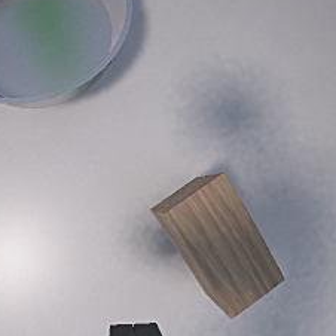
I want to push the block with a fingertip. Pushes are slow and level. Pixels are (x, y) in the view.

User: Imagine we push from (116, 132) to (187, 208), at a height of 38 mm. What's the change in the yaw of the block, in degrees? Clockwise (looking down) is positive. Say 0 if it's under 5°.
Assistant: 0
